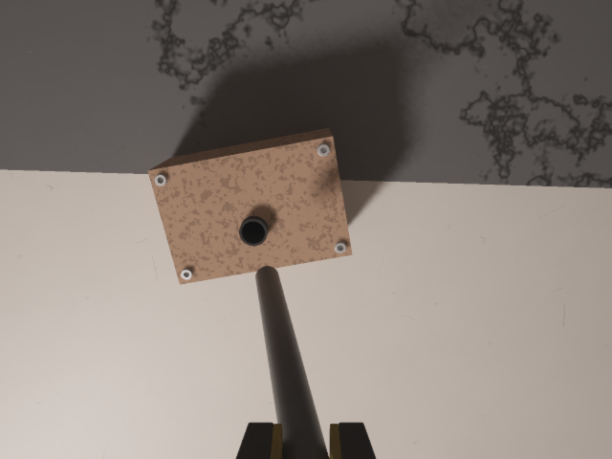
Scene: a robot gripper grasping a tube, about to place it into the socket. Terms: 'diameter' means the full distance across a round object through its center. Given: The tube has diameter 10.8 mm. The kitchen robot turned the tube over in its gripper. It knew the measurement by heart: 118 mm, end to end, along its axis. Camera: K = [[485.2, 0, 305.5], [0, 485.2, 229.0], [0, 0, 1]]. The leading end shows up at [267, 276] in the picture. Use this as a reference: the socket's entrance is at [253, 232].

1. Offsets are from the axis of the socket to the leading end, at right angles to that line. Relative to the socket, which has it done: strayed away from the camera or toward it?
away
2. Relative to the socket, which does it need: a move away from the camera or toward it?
toward
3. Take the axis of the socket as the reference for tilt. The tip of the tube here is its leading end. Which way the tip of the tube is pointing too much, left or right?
It points too much to the left.
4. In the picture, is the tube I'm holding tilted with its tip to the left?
Yes
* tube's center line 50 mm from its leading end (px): [278, 330]
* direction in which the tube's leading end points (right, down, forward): [-0.16, -0.29, 0.94]
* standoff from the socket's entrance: 24.9 mm
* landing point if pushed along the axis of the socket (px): [270, 257]
